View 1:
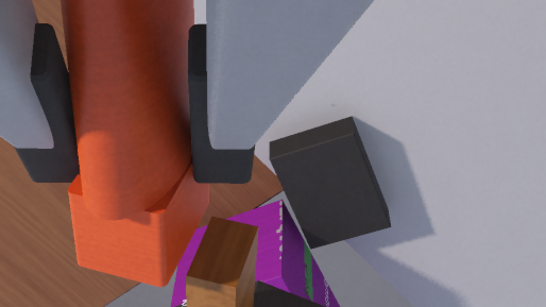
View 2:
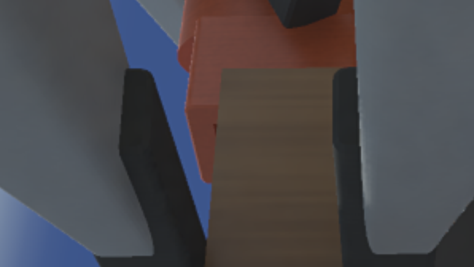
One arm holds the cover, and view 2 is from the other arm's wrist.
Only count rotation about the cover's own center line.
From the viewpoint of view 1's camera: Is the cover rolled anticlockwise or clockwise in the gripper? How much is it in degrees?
clockwise, 19°
